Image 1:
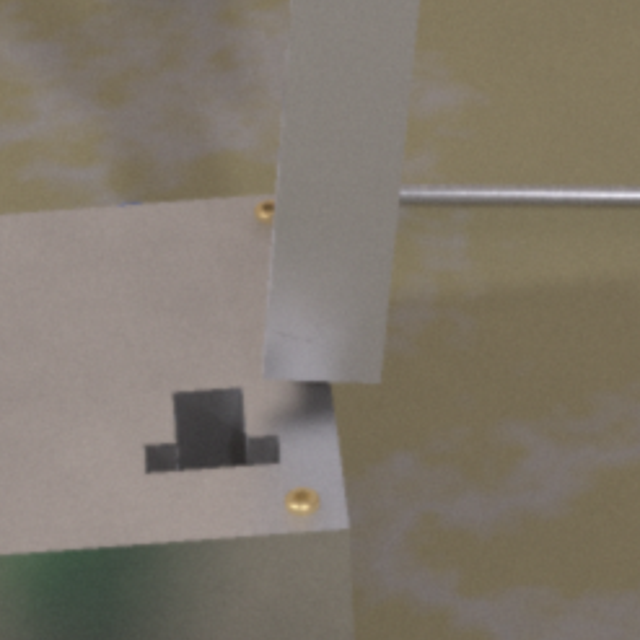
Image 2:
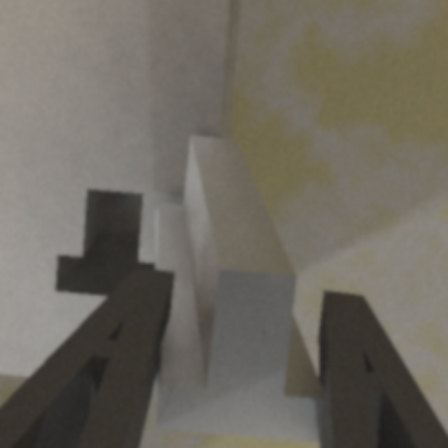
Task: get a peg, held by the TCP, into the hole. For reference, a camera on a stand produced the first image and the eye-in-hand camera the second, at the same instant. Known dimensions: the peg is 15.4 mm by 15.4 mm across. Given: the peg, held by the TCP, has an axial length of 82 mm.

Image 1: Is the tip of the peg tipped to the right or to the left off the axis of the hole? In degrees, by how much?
7° left
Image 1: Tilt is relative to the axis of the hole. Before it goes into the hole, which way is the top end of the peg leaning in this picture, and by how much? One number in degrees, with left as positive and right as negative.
-7°
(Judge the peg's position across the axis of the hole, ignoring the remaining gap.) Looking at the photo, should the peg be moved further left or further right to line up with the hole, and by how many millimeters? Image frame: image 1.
Further left, 15 mm
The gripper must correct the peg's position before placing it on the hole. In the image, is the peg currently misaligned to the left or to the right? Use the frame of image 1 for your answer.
To the right
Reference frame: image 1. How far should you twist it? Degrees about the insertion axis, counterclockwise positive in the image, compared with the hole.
+2
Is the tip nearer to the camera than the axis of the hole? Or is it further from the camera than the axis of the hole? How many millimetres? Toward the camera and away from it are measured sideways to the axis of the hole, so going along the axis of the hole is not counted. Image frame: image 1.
12 mm further
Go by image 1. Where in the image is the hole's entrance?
x=210, y=428
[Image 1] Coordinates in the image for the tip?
x=319, y=347
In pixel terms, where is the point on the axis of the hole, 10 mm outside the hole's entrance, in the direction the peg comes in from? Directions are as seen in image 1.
x=205, y=366
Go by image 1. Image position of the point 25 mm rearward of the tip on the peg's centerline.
x=333, y=188
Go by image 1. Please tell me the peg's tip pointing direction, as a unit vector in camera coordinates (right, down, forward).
[-0.06, 0.81, 0.58]
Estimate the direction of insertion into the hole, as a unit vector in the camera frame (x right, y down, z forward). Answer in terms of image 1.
[0.06, 0.81, 0.58]
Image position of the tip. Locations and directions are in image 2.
x=207, y=184
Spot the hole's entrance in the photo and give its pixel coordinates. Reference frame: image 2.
x=111, y=243
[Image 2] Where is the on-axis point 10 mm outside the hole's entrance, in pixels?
x=101, y=258
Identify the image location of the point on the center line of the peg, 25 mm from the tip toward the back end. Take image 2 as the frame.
x=216, y=219
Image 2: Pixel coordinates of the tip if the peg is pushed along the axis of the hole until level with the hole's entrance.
x=209, y=181
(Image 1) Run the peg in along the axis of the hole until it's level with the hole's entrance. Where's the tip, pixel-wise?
x=320, y=368
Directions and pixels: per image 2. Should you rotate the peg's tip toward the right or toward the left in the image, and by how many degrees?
Toward the right, 7°
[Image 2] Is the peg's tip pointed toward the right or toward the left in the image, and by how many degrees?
Toward the left, 7°
